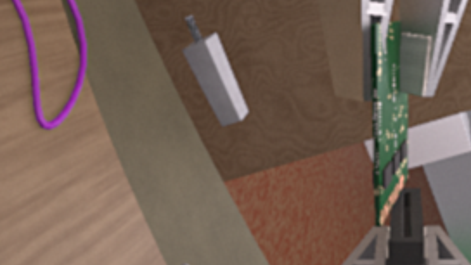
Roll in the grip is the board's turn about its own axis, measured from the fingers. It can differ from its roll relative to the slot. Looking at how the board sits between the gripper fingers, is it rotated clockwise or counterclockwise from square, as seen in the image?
Counterclockwise
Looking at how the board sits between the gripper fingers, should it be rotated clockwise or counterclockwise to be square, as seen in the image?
Clockwise
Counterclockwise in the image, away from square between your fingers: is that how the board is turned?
Yes
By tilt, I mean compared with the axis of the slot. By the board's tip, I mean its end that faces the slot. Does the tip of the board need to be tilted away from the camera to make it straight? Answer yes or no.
no
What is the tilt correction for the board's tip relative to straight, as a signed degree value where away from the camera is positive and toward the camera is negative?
-3°
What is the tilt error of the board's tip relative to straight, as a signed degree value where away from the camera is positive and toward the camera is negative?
+3°
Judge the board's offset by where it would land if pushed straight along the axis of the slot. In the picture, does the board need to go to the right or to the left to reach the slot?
It needs to go to the right.
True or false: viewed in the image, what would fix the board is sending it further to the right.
True
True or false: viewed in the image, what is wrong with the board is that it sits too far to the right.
False
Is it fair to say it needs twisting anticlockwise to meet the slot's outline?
Yes
